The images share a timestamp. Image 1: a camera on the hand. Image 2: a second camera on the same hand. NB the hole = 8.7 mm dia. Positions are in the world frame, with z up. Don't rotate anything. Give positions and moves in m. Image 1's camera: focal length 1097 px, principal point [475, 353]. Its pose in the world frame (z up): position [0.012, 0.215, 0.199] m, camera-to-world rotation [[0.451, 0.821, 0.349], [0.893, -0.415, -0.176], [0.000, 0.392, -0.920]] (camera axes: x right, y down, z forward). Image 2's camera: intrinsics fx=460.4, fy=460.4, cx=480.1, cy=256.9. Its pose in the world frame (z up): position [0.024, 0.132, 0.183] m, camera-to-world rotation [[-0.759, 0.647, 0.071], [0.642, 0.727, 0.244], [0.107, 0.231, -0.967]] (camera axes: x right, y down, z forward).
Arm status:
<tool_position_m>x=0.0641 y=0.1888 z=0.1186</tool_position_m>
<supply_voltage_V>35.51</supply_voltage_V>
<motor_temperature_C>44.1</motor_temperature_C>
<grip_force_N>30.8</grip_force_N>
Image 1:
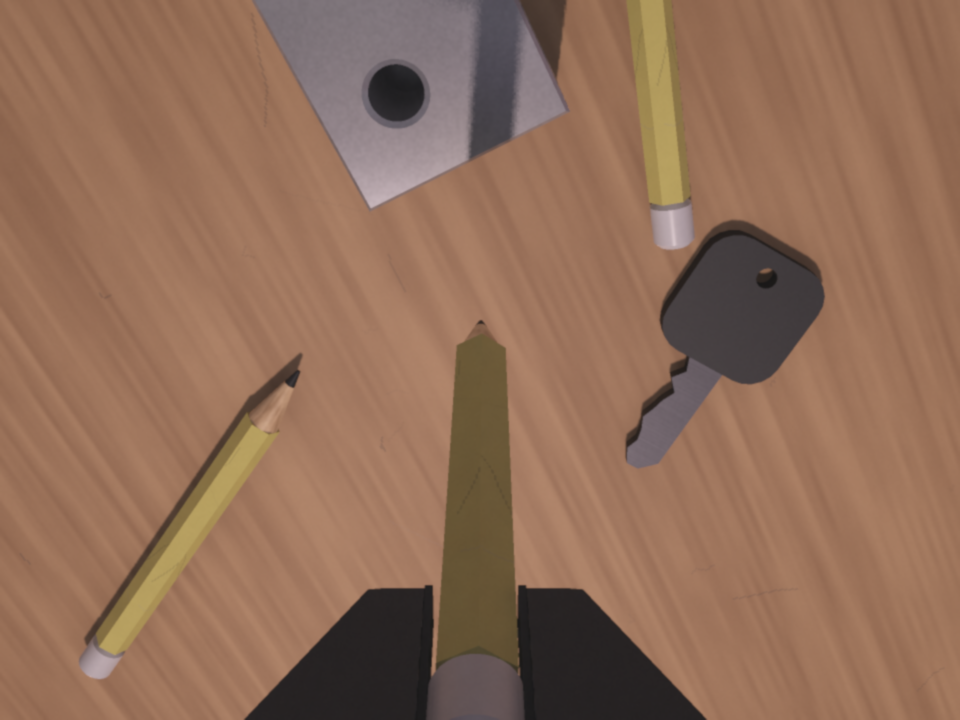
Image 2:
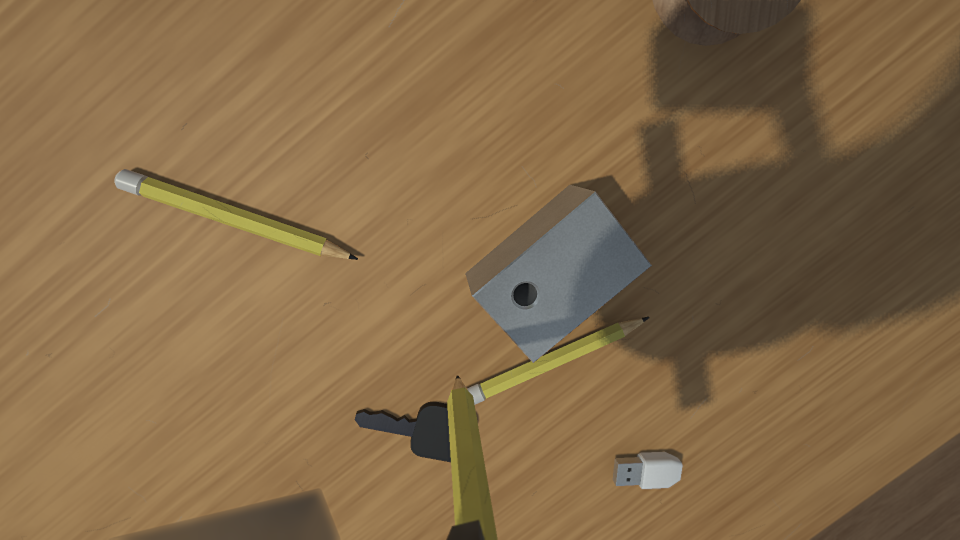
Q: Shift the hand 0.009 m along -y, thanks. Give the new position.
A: x=0.0641 y=0.1798 z=0.1186
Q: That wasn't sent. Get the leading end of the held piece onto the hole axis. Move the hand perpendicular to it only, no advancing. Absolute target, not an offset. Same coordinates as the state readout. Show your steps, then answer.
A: Now at x=0.0641 y=0.1888 z=0.1186
Move by x=-0.0319 y=0.0017 z=0.0000
x: 0.0641 - 0.0319 = 0.0322
y: 0.1888 + 0.0017 = 0.1905
z: 0.1186 + 0.0000 = 0.1186
Answer: x=0.0322 y=0.1905 z=0.1186
